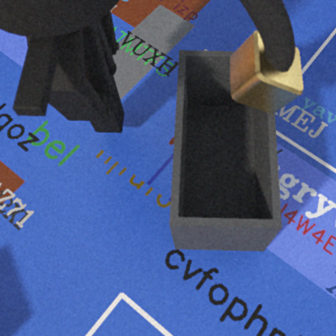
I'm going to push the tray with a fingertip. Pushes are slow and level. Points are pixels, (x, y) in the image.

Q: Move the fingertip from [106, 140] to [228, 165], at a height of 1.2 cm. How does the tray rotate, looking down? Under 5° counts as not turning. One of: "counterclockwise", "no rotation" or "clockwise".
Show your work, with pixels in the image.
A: In the image, it goes mostly right.
The center of mass is at [221, 155]. Projected to the push's height, it's at [220, 163].
The push's line passes through the center of mass.
Pushing right, through the center of mass, slides it with almost no turn.
Answer: no rotation
